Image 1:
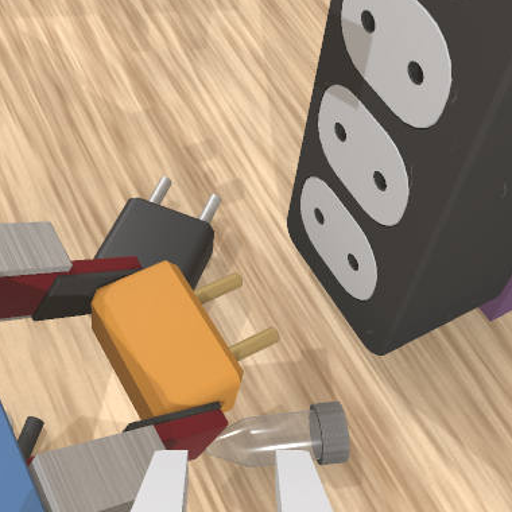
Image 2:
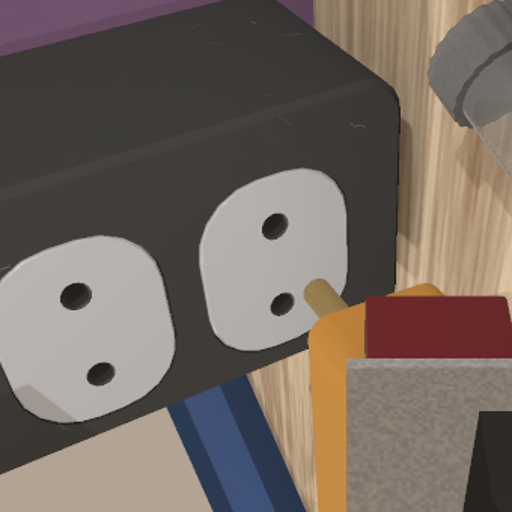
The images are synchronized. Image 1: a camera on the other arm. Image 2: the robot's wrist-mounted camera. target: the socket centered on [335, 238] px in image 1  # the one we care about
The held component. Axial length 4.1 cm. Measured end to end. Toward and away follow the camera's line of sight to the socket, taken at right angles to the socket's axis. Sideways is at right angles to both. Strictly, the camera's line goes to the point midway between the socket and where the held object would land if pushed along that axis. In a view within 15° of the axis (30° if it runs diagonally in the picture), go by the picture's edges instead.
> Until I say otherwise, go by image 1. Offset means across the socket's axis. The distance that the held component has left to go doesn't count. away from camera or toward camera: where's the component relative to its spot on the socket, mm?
toward camera, 17 mm
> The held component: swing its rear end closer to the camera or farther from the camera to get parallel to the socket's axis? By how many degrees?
Farther, 4 degrees
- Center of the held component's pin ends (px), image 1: (257, 305)
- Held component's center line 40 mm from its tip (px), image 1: (124, 367)
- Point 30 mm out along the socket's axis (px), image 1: (251, 276)
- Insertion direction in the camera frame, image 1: [0.87, -0.35, 0.34]
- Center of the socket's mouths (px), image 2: (279, 267)
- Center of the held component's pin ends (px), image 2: (317, 338)
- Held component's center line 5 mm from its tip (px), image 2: (331, 356)
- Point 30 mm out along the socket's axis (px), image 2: (356, 353)
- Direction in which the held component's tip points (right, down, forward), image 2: [-0.46, -0.64, 0.61]
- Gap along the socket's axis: 37 mm
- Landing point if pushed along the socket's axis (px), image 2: (217, 222)
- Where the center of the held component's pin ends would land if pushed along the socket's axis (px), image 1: (369, 253)
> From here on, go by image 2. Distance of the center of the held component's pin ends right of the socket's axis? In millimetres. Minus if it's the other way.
-3
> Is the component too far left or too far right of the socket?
left
